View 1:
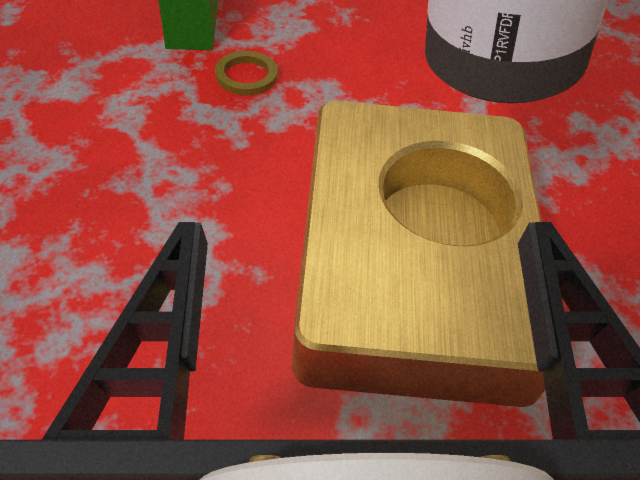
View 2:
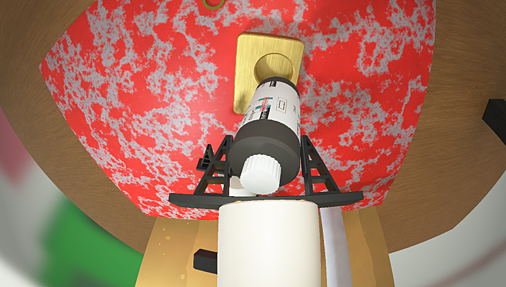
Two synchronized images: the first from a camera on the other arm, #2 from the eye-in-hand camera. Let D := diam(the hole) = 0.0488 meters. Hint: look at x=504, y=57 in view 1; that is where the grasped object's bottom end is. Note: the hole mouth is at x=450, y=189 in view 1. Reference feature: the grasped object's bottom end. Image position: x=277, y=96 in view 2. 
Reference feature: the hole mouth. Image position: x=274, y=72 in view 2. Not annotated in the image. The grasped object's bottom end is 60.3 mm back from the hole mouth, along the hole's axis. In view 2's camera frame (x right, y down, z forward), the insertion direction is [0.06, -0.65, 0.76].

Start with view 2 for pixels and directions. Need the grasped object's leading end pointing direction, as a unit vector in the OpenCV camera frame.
[0.19, -0.64, 0.75]
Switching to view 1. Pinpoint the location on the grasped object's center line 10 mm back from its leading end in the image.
x=509, y=26
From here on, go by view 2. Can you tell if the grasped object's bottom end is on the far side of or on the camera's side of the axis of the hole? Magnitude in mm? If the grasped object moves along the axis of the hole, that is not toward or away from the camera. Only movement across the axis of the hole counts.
Far side, 5.1 mm
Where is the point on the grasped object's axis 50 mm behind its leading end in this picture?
x=271, y=124
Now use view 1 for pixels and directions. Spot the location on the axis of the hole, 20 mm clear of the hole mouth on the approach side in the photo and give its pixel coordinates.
x=463, y=149
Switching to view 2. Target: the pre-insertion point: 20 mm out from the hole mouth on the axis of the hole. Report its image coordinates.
x=274, y=78
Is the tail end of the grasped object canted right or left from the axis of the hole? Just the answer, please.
Left
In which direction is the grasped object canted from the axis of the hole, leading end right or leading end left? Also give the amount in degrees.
Right, 7°
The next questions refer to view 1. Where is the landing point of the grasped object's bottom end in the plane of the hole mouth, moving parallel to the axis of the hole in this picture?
x=457, y=199
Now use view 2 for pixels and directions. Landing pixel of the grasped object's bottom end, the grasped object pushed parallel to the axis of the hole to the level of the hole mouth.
x=275, y=76
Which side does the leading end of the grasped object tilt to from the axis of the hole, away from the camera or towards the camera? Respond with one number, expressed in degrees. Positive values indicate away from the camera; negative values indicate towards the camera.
1
